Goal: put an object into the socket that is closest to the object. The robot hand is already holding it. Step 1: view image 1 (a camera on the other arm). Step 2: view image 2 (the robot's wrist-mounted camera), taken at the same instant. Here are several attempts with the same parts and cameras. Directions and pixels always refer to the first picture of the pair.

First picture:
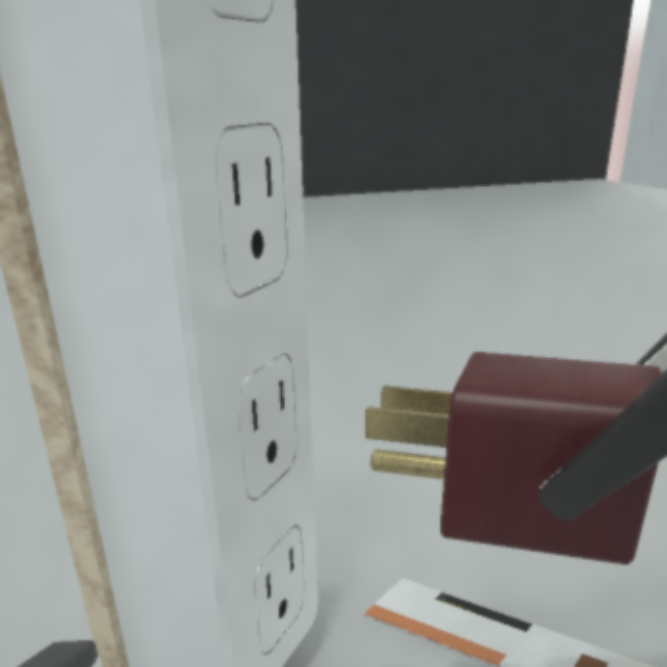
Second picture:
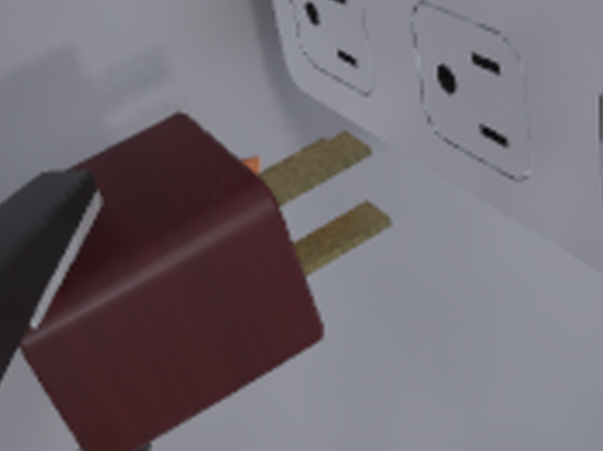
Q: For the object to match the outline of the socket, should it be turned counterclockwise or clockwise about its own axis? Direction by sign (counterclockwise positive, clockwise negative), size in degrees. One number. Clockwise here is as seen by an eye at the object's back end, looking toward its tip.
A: 0
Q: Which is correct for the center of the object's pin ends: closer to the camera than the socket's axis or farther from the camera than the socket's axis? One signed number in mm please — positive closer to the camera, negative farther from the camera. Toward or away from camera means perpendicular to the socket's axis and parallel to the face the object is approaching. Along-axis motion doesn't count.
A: -2.2

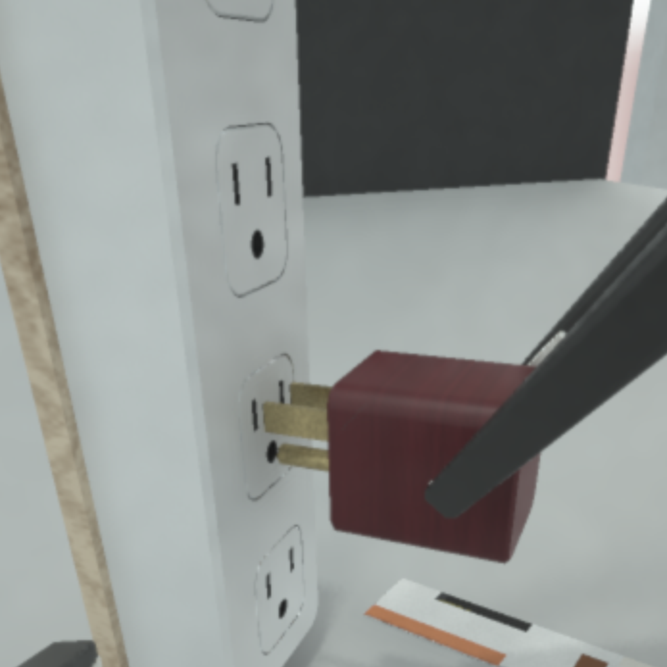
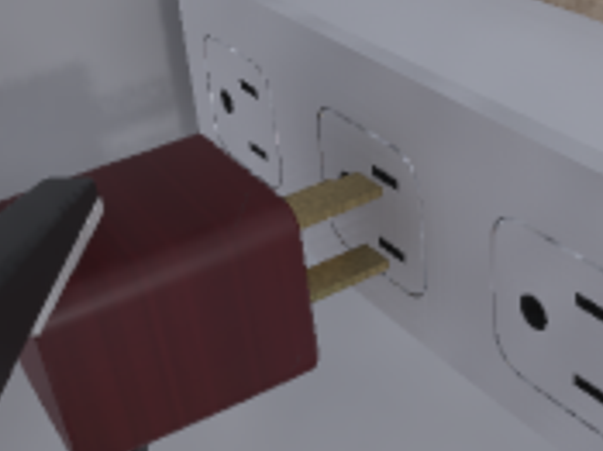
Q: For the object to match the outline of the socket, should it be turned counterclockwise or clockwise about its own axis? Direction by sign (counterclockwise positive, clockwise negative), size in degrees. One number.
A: 0
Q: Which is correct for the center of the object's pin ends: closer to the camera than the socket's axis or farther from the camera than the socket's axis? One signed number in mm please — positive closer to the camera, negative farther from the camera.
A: 0.0

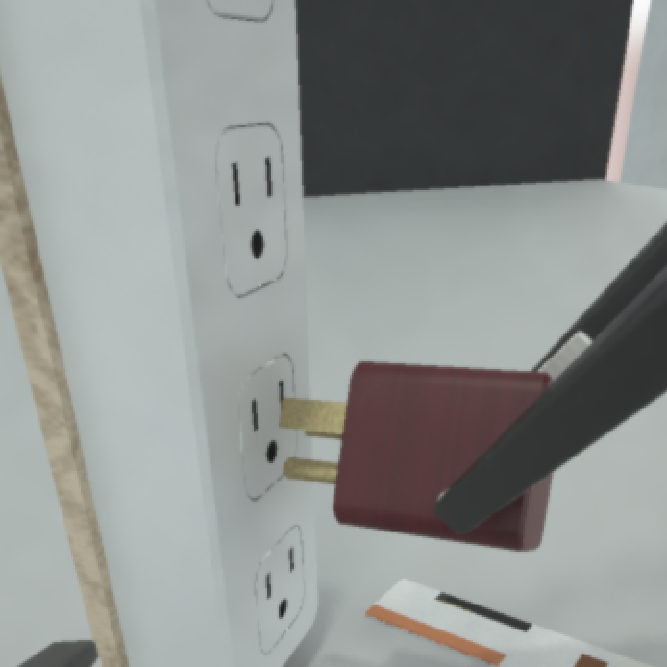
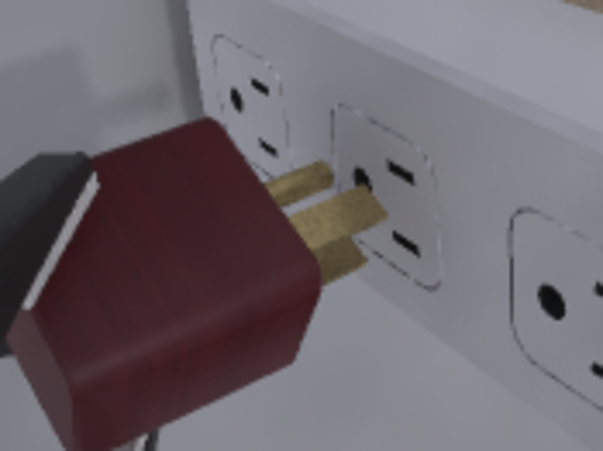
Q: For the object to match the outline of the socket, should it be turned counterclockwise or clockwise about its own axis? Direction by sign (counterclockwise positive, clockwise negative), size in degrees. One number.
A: 29
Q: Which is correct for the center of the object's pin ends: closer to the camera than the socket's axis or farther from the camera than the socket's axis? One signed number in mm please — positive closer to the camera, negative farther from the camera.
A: -0.9

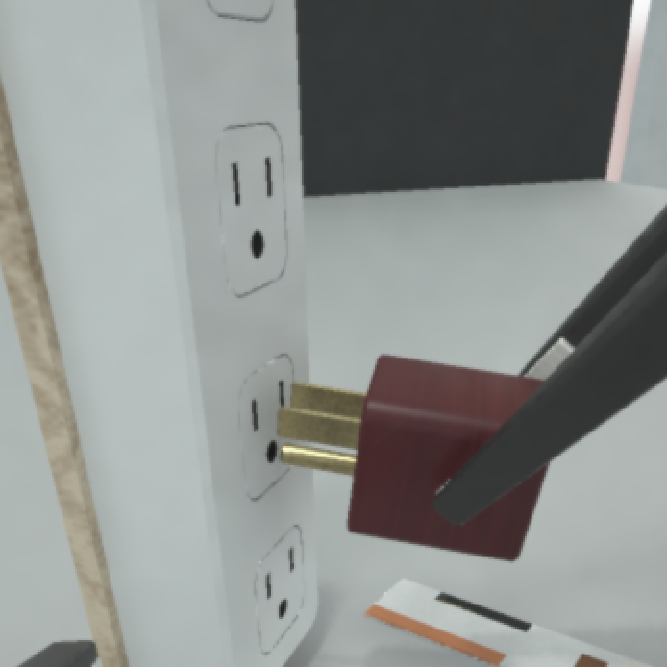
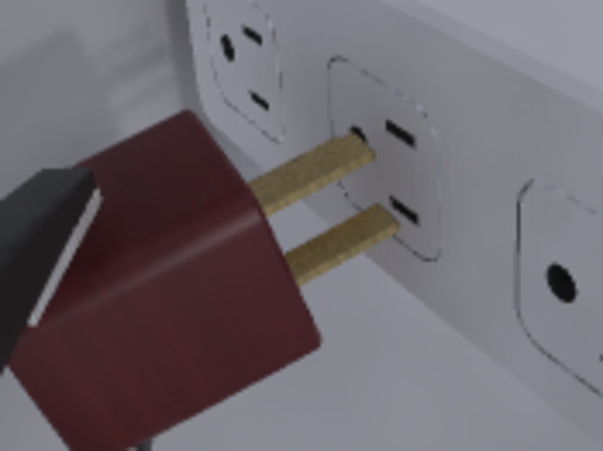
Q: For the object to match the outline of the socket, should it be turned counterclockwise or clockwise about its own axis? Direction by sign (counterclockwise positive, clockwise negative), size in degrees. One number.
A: -3
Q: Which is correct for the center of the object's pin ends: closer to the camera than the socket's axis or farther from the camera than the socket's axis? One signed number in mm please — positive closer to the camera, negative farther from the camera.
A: 0.0
